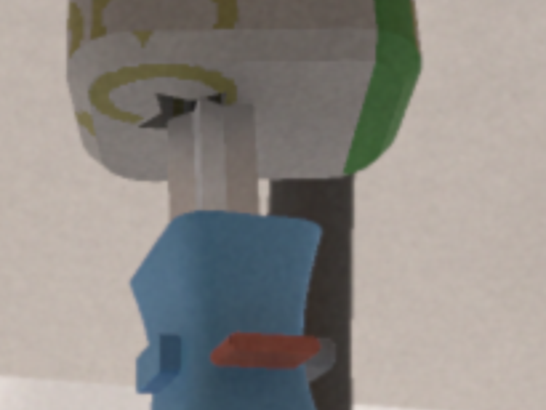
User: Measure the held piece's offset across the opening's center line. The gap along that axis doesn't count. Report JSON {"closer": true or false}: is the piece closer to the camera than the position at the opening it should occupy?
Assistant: {"closer": true}

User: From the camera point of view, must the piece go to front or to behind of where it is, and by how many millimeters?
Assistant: To behind, 1.5 mm

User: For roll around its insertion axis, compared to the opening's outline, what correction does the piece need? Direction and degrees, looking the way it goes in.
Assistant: Counterclockwise 17°

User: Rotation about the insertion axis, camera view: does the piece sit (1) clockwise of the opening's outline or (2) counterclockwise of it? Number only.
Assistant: 1

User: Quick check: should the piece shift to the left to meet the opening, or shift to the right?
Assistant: It should shift to the left.

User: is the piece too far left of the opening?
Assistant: no
